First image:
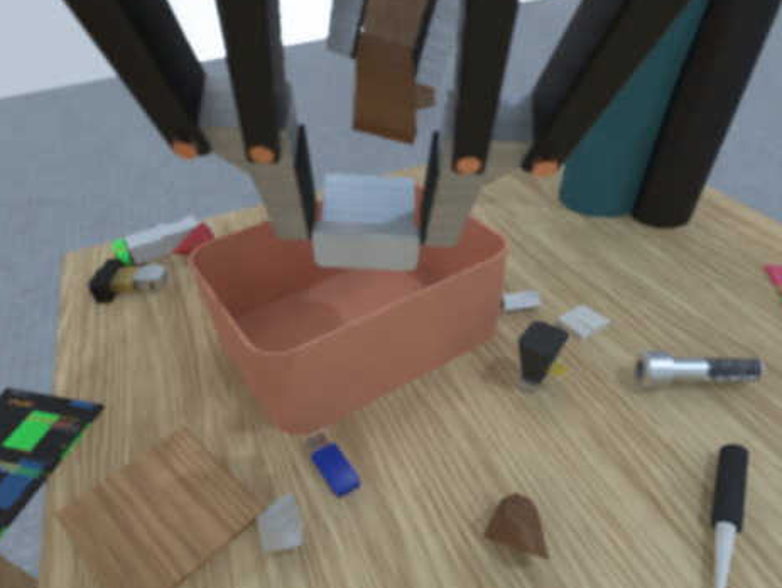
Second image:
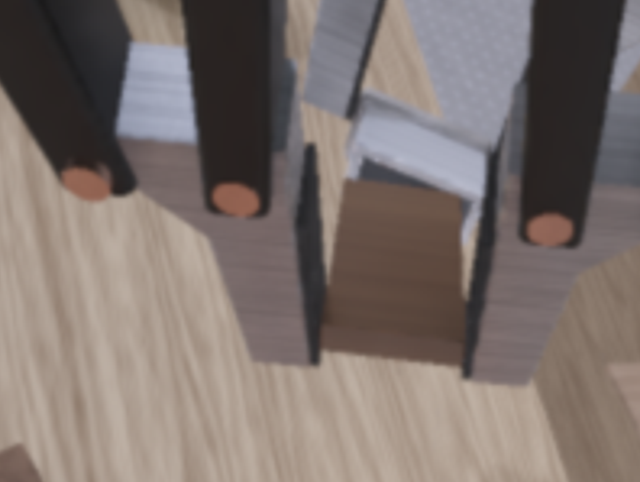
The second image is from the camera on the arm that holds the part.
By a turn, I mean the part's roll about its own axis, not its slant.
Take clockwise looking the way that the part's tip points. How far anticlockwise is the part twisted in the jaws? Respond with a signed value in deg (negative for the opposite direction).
-3
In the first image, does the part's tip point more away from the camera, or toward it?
Toward
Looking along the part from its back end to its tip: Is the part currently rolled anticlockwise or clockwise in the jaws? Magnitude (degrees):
Clockwise, 3°
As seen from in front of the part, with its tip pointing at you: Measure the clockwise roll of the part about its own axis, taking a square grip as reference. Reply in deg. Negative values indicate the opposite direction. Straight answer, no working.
-3
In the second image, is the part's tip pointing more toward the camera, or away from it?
Away
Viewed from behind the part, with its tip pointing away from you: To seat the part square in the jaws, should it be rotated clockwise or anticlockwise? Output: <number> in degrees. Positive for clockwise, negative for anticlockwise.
-3
